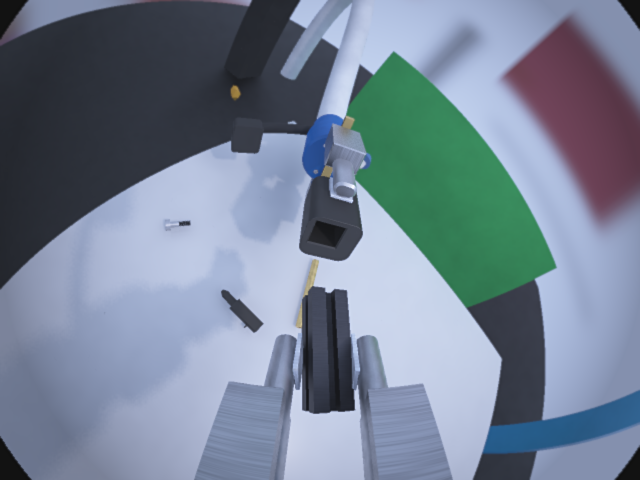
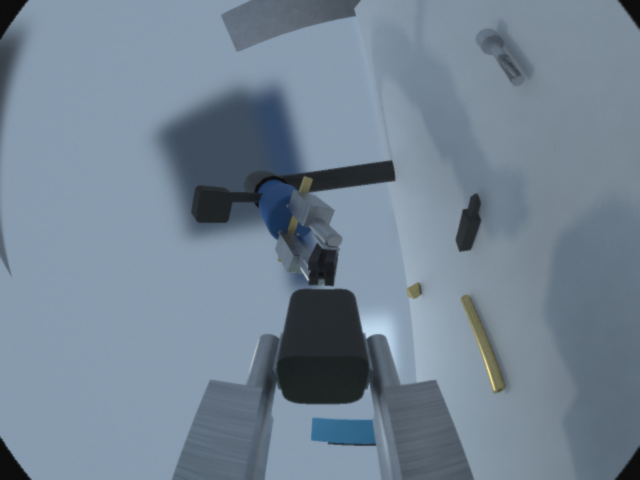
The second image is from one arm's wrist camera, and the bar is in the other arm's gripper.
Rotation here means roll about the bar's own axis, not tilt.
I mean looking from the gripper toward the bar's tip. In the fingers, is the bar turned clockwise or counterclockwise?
Clockwise
